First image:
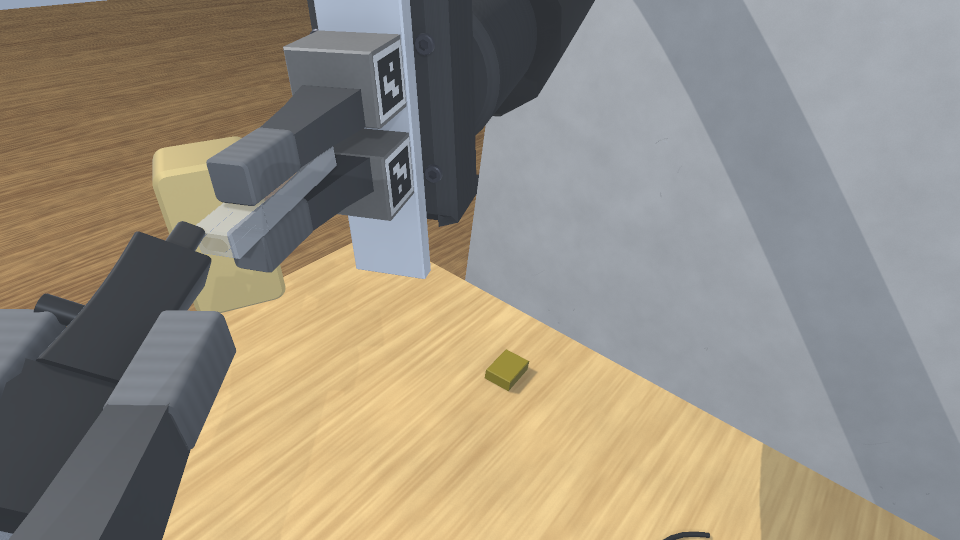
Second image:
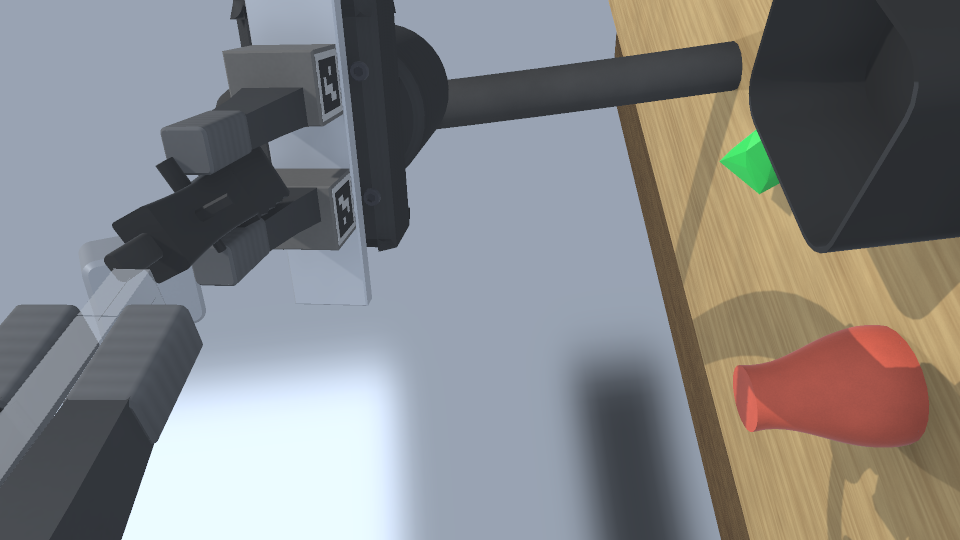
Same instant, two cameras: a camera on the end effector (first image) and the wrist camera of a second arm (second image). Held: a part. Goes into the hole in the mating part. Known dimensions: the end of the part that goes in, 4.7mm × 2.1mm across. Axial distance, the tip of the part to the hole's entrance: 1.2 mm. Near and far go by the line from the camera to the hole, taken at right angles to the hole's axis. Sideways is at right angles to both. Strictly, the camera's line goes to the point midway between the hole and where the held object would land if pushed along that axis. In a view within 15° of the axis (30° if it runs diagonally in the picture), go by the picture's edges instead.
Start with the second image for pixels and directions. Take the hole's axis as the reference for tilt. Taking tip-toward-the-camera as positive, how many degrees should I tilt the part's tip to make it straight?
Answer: -9 degrees
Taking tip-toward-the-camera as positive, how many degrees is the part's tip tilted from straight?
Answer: 9 degrees
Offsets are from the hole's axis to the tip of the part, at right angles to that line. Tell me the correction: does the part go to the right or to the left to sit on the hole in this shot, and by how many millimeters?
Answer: To the right, 4.3 millimeters
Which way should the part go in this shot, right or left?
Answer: It should go right.
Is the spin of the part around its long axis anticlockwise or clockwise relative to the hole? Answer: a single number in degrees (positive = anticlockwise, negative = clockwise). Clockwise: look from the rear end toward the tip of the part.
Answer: -29
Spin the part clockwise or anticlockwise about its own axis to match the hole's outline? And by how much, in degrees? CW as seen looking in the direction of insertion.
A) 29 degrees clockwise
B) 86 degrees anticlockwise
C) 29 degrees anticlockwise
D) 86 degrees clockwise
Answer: C
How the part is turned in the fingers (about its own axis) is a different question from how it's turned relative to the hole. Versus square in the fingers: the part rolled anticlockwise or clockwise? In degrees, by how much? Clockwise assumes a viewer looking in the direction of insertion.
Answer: Clockwise, 26 degrees
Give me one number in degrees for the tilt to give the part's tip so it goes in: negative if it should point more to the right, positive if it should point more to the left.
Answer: -13°
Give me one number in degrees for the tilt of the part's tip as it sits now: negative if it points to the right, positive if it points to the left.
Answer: +13°
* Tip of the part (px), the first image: (191, 228)
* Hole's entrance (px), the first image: (214, 244)
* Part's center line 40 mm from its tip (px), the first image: (62, 425)
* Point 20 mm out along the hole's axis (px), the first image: (131, 318)
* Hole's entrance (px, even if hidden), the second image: (143, 287)
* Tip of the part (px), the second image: (116, 268)
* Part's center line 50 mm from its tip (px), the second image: (261, 173)
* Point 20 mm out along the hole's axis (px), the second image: (197, 210)
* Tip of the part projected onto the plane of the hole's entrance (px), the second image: (112, 274)
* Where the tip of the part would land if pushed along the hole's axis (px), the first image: (196, 225)
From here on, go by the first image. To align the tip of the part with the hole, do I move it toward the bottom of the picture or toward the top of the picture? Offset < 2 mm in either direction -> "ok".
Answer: Down
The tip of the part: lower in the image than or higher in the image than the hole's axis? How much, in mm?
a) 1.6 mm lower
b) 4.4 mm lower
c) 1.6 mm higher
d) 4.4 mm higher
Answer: d
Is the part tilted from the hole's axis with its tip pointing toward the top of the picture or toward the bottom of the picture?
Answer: Up
